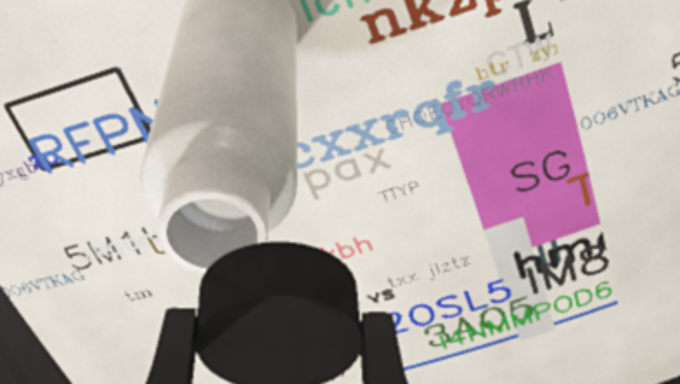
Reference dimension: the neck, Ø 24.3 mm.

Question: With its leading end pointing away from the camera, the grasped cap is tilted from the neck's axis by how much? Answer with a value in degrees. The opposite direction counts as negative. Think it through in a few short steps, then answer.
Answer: If it were straight, the grasped cap would be seen about 43° from end-on
It's seen about 50° from end-on
Its rear end leans 50 - 43 = 7° away from the camera, so its leading end points towards the camera
Answer: -7

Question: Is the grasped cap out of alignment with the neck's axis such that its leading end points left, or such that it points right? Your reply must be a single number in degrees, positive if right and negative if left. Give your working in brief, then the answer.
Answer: Leading end at (278, 292)
10 mm back along its center line: (278, 336)
If it were straight, that would be at (277, 331)
The difference has a component of 2.0 px right
At about 5.88 px/mm, that's 2.0 / 5.88 = 0.3 mm
Its rear end leans asin(0.3 / 10) = 2° that way, so its leading end points left
Answer: -2

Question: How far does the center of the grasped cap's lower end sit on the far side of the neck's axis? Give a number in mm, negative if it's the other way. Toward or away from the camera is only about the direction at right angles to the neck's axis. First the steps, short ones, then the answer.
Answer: Leading end at (278, 292), neck at (212, 235)
Gap along the axis ≈ 31.9 mm
Pushed straight on, it lands at (280, 188)
Its miss has a component of 51.9 px towards the camera
Scale that way ≈ 3.69 px/mm
Offset = 51.9 / 3.69 = 14.1 mm
Answer: -14.1
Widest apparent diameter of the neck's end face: 108 px
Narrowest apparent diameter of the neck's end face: 81 px
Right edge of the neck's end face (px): (265, 239)
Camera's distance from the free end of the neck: 19.8 cm
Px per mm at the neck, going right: 4.6
